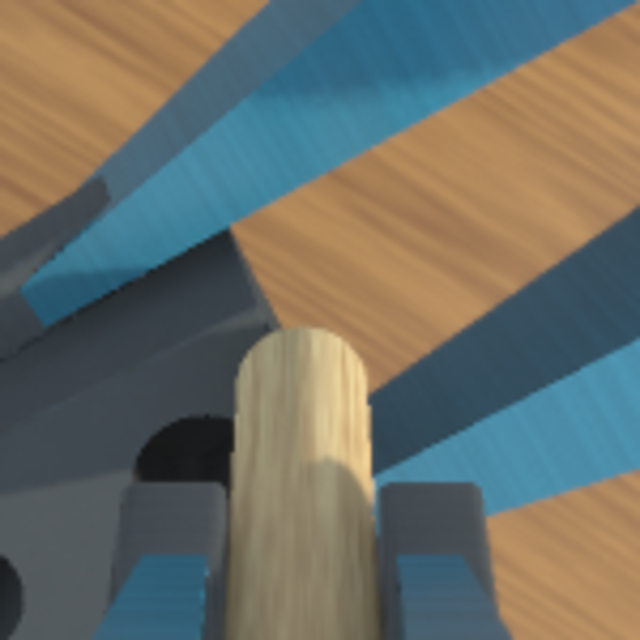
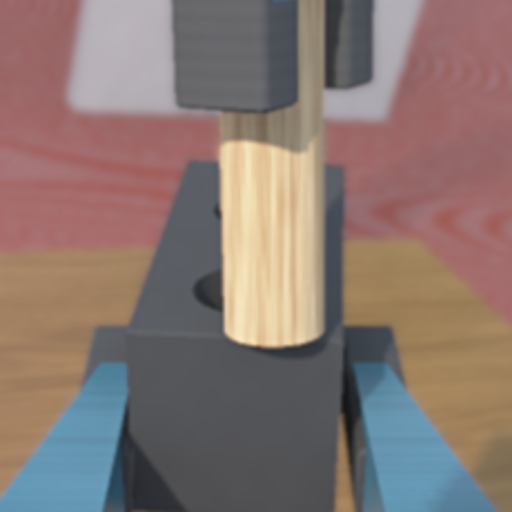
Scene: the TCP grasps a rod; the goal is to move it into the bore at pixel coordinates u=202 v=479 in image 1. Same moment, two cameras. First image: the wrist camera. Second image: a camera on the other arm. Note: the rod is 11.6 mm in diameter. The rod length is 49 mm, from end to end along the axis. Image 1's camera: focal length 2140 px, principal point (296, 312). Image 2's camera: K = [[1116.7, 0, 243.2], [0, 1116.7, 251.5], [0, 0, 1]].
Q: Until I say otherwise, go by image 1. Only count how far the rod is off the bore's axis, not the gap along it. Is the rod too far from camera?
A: No
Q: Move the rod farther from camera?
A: Yes
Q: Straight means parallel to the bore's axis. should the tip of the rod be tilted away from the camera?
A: yes
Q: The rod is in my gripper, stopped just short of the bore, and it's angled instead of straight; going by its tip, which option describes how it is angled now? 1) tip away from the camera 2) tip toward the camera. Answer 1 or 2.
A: 2
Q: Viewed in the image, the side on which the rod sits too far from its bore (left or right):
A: Right
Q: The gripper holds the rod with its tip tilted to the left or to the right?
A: The tip is tilted to the right.
